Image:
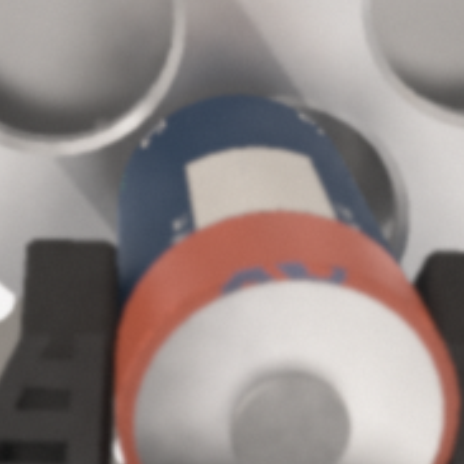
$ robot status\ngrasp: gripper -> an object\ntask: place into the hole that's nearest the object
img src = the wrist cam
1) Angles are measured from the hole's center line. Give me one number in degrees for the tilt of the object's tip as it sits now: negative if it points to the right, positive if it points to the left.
+2°

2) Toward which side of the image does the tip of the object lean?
Left

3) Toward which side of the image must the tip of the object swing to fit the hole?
Right

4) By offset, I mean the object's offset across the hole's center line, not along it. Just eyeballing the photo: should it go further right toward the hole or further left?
It should go further right.

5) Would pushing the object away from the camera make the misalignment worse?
No

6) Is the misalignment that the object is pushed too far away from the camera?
No

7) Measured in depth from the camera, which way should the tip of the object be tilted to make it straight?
Away from the camera

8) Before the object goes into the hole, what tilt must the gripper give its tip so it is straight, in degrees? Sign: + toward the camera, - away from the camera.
-2°

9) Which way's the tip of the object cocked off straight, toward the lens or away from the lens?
Toward
